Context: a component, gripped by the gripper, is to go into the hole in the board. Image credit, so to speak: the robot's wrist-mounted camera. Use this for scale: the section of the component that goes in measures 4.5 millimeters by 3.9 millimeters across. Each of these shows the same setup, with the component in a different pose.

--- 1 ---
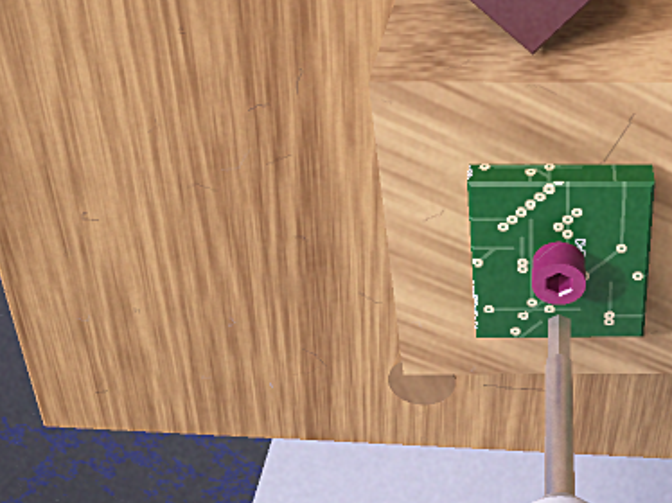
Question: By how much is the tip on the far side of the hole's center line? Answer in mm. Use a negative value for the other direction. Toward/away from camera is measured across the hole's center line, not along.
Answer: 0.0
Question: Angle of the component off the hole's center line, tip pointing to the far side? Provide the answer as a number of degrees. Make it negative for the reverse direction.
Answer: 0
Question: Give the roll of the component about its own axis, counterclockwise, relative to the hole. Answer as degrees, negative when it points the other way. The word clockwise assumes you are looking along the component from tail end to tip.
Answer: 0
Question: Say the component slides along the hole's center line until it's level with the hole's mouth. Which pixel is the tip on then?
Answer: (558, 284)

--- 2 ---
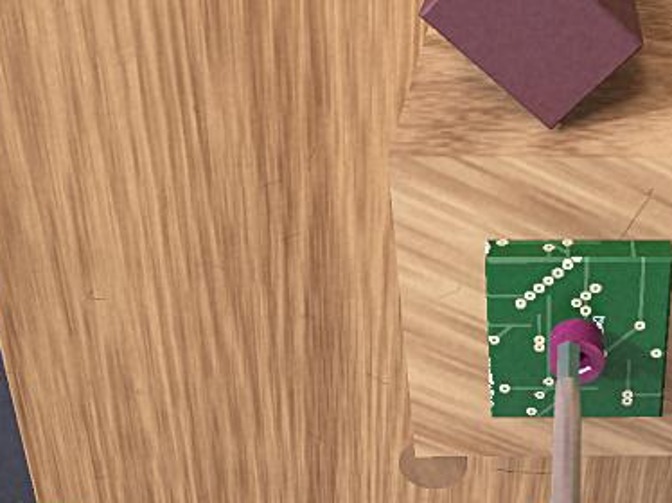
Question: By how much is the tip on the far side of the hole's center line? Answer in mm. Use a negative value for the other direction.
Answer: -3.6
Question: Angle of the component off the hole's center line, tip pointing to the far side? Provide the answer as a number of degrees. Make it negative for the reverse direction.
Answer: 0
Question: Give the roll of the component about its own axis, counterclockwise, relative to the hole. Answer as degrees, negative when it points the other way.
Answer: 0
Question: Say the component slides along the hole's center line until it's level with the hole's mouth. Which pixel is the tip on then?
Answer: (568, 347)

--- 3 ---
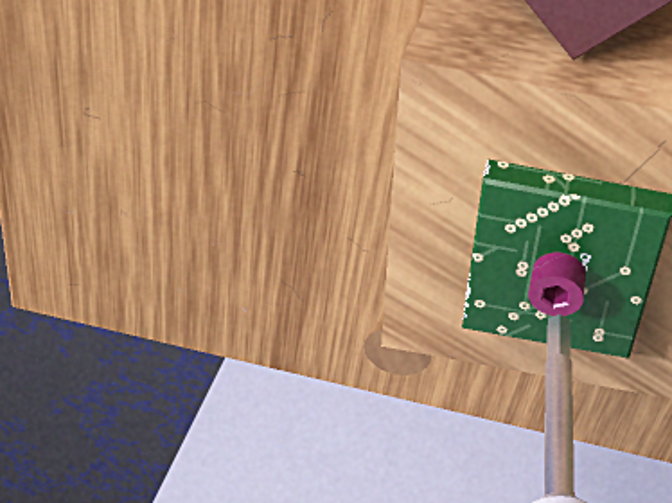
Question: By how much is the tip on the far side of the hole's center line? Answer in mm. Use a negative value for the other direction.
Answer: 0.4
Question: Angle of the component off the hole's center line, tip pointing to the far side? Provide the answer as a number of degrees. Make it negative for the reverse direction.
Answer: 3
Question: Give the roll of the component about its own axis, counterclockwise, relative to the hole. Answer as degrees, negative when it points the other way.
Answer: 5
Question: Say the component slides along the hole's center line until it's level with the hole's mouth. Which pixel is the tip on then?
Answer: (562, 299)

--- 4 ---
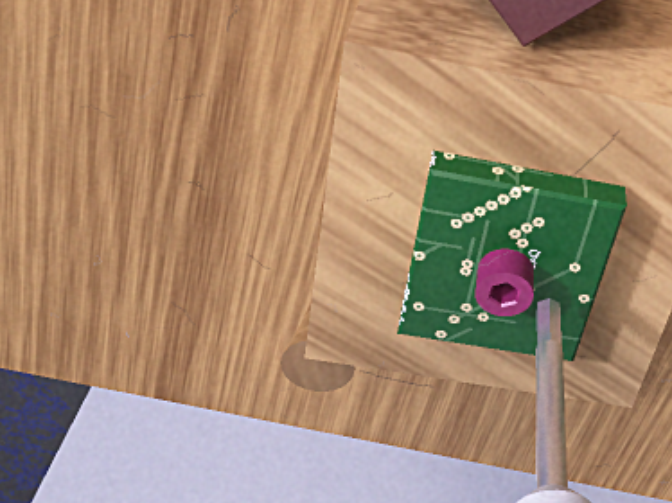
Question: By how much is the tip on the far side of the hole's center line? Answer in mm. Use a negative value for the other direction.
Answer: 2.2
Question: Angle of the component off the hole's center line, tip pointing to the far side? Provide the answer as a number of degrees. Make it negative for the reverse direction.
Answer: -2
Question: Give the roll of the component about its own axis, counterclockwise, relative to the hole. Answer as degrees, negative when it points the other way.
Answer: 8
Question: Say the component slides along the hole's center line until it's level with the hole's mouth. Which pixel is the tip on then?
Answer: (548, 305)

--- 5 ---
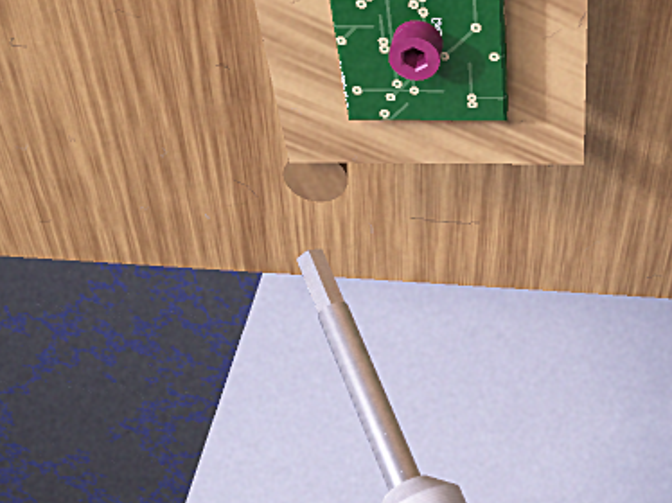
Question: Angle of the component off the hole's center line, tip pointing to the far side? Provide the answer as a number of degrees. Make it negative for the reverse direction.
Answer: -8
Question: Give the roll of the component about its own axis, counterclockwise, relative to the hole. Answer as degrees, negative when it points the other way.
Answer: 1
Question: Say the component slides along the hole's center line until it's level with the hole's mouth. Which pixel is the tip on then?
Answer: (370, 47)

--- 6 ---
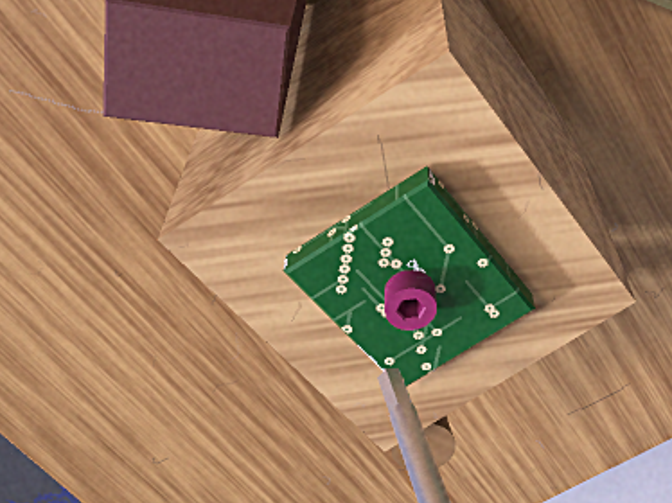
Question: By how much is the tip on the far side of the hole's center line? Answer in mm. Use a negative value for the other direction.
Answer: -1.0
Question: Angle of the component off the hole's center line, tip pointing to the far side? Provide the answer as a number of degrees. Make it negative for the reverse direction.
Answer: 1
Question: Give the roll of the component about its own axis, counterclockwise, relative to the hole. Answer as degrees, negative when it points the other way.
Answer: -16
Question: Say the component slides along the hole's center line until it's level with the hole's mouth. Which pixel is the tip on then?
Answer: (389, 306)

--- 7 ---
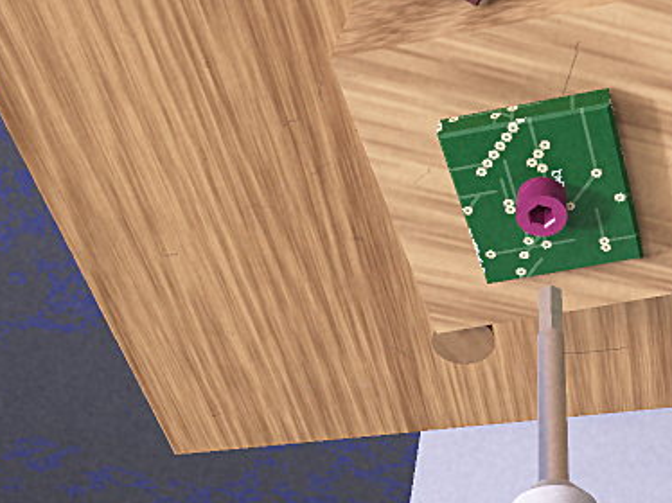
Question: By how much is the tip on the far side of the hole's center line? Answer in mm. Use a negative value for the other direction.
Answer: -2.8
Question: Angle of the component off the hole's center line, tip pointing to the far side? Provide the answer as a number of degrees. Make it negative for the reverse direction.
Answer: -6
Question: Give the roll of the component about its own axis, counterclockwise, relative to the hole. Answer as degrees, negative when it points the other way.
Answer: -15
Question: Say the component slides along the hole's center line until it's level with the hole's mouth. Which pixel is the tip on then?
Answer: (550, 205)

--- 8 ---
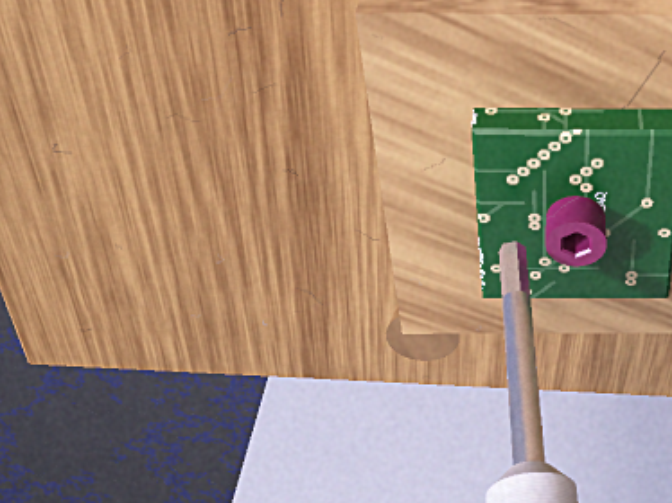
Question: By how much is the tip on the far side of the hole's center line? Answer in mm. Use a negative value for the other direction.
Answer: 0.4
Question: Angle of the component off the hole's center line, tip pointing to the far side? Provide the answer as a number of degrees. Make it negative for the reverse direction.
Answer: -9
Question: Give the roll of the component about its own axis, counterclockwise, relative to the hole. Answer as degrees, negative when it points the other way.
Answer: -18
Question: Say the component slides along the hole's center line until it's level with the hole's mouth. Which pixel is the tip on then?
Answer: (512, 245)
